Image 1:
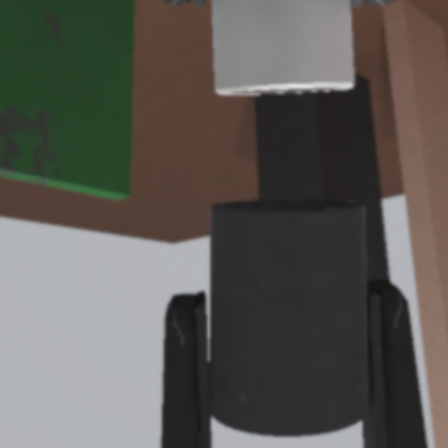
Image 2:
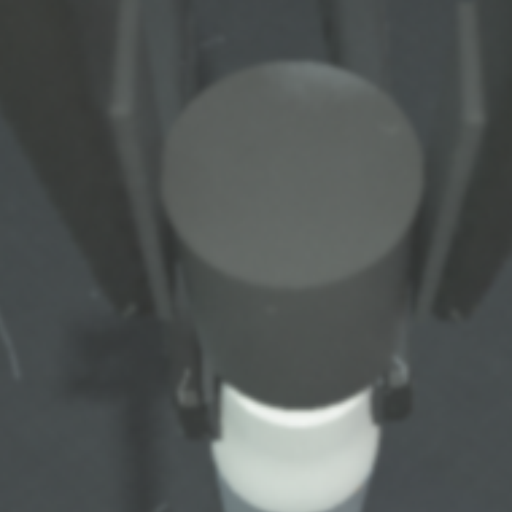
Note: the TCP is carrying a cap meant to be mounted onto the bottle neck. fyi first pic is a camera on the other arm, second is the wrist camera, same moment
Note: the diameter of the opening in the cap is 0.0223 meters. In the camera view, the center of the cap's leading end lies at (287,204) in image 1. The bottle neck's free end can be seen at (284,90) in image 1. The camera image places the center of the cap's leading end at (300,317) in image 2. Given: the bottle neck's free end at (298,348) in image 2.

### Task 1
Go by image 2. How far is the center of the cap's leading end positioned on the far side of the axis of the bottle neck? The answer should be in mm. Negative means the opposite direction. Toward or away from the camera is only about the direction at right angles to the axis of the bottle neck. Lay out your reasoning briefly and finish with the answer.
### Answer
Image 2: leading end at (300,317), bottle neck at (298,348)
Image 1: leading end at (287,204), bottle neck at (284,90)
Let g be the gap along the axis, d the offset away from image 2's camera, and s the offset to the right in image 2
s ≈ 0.1 mm
In image 2 it looks 3.8 mm out along the axis: 0.38 g + 0.92 d = 3.8
In image 1 it looks 18.4 mm out along the axis: 1.0 g - 0.03 d + 0.01 s = 18.4
Solving: g = 18.3 mm, d = -3.4 mm
Answer: -3.4
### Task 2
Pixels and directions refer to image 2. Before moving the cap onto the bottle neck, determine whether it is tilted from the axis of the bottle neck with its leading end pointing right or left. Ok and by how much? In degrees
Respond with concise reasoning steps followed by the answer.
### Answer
Leading end at (300,317)
30 mm back along its center line: (292,178)
If it were straight, that would be at (305,188)
The difference has a component of 13.7 px left
At about 10.48 px/mm, that's 13.7 / 10.48 = 1.3 mm
Its rear end leans asin(1.3 / 30) = 2° that way, so its leading end points right
Answer: Right, 2°
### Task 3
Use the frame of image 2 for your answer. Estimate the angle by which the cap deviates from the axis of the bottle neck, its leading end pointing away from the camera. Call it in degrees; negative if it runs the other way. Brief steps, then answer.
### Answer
Leading end at (300,317)
30 mm back along its center line: (292,178)
If it were straight, that would be at (305,188)
The difference has a component of 9.0 px away from the camera
At about 9.22 px/mm, that's 9.0 / 9.22 = 1.0 mm
Its rear end leans asin(1.0 / 30) = 2° that way, so its leading end points towards the camera
Answer: -2
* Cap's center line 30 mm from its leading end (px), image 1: (288,397)
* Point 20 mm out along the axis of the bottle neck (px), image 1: (290,218)
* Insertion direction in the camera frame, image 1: [-0.04, -1.00, 0.06]
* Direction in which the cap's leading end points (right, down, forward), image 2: [-0.01, 0.34, 0.94]
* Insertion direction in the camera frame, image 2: [-0.05, 0.31, 0.95]
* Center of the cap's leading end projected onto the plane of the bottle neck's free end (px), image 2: (298,372)
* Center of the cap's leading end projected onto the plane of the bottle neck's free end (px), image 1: (282,91)
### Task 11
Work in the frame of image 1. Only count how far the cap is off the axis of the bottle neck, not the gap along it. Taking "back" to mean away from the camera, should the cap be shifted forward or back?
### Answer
forward
